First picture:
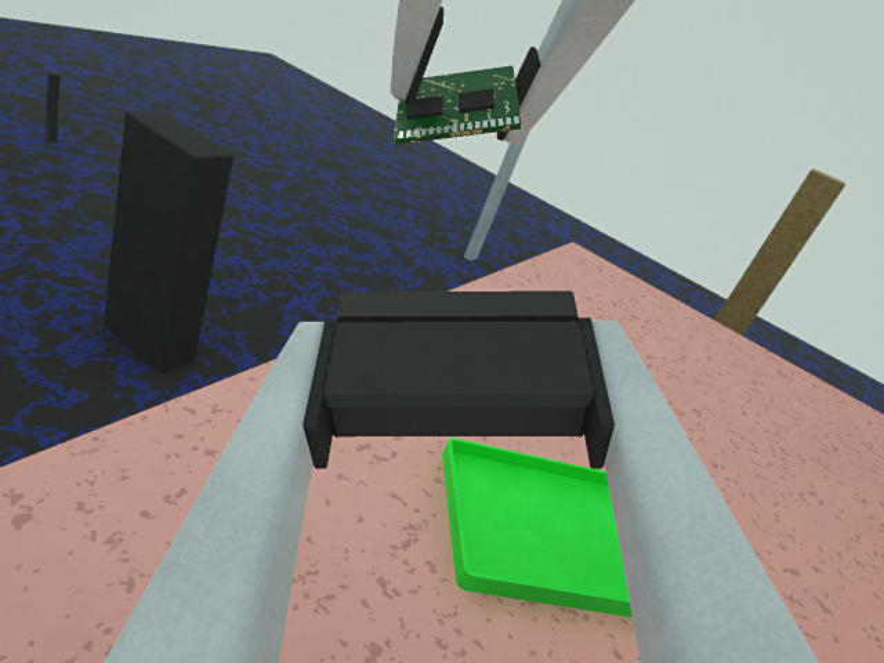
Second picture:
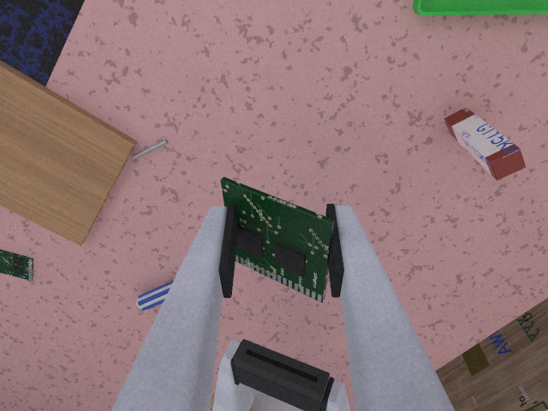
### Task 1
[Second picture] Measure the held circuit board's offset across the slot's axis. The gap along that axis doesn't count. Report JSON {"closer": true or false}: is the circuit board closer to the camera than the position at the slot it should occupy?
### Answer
{"closer": true}
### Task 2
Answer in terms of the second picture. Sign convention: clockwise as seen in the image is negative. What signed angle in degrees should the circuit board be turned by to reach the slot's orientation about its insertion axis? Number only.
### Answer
7.4
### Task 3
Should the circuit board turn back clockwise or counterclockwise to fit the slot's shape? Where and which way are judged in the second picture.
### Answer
counterclockwise
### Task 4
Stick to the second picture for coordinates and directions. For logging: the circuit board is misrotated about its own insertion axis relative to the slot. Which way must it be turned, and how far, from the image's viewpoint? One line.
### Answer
counterclockwise 7.4 degrees
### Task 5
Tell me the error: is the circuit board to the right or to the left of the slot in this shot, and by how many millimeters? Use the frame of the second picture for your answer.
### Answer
To the left, 0.9 millimeters
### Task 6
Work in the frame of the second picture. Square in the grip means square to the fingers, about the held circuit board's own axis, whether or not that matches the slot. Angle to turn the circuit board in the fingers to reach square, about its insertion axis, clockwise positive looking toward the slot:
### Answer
-30.2°
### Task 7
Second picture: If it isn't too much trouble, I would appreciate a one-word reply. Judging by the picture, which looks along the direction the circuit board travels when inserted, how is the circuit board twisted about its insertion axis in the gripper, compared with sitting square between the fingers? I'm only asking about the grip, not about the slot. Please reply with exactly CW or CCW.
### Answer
CW
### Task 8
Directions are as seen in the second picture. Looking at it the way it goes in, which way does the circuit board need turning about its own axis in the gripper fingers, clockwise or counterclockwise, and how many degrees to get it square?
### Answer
30.2° counterclockwise
